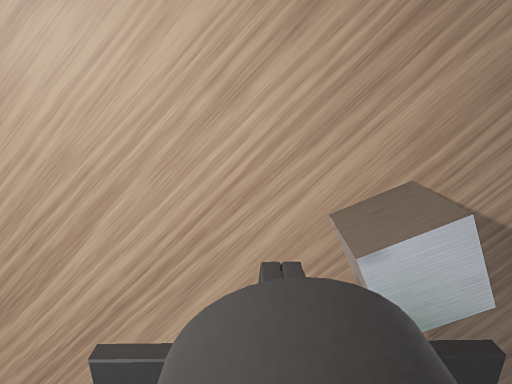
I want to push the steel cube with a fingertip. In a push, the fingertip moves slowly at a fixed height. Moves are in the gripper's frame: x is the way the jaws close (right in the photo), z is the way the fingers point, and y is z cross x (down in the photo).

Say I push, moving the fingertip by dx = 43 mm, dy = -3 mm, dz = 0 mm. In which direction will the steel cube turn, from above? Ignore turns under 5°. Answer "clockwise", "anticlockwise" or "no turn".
clockwise
